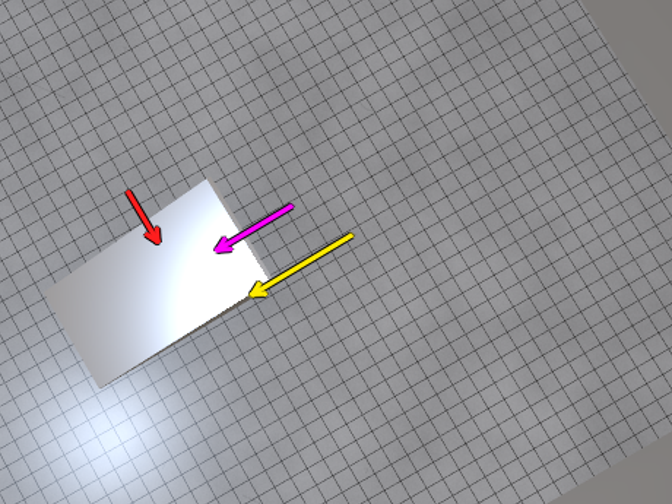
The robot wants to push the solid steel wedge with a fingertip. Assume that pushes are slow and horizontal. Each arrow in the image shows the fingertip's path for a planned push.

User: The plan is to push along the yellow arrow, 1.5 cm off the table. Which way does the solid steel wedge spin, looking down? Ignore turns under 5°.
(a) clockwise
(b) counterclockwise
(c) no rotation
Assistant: a
